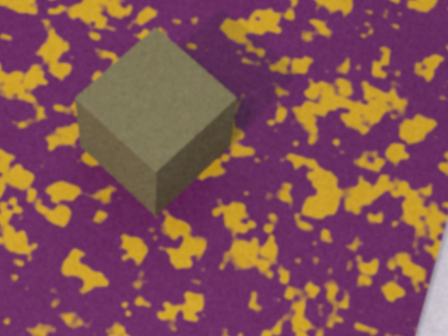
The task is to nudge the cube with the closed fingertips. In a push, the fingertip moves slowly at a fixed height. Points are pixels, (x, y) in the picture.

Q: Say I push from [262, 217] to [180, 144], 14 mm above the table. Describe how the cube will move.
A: It slides along with almost no turn.
